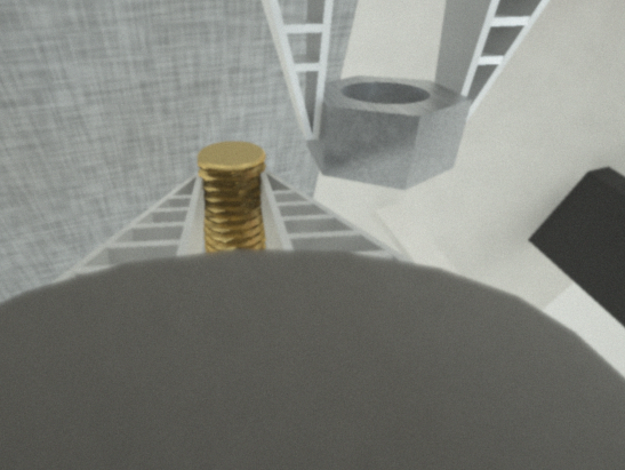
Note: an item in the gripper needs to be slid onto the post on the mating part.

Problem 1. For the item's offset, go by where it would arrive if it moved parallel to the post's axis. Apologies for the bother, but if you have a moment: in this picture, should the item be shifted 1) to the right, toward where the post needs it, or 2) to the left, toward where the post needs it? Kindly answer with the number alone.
2

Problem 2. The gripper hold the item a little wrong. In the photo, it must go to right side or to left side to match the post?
Left side
